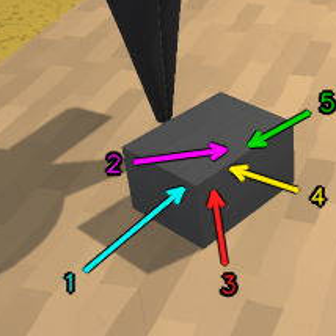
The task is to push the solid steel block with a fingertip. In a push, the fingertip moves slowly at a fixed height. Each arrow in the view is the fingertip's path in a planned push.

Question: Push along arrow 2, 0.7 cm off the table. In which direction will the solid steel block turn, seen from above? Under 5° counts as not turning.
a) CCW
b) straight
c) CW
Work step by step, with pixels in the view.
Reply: The push goes from [135, 161] to [224, 150].
In the view, it goes mostly right.
The center of mass is at [212, 165]. Projected to the push's height, it's at [213, 179].
The push's line passes above the center of mass.
Pushing right, above the center of mass, turns it clockwise.
Answer: c
